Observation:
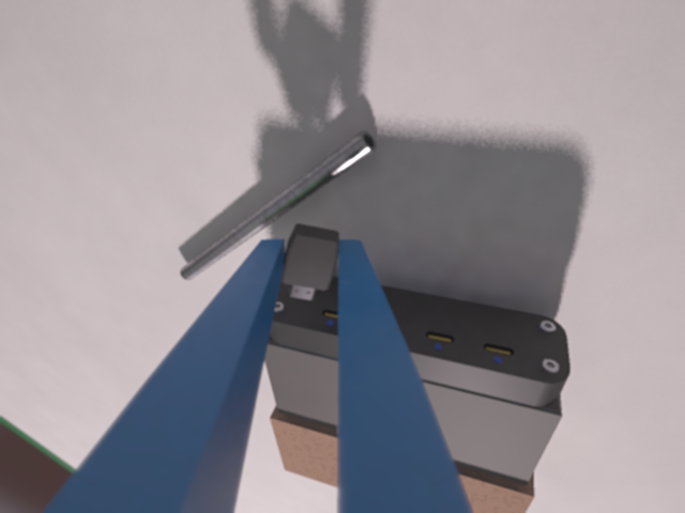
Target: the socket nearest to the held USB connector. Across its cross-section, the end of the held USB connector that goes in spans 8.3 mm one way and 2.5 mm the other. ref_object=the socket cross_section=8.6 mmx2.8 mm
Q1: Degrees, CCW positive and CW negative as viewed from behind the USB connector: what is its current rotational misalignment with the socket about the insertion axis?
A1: 18°
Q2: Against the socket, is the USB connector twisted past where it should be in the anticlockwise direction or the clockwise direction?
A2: anticlockwise
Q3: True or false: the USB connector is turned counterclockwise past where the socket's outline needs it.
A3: True
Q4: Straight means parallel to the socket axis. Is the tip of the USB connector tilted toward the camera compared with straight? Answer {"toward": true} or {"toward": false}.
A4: {"toward": false}
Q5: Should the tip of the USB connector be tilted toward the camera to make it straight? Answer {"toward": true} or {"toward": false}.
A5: {"toward": true}
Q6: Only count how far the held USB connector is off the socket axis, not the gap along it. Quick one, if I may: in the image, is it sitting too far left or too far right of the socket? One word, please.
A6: left
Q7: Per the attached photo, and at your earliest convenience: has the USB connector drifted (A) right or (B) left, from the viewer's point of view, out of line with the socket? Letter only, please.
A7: B
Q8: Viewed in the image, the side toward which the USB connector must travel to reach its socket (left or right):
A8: Right
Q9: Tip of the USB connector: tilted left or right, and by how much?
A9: Left by 16°
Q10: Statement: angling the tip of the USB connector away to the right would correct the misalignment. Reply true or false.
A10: true
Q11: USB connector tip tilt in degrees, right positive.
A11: -16
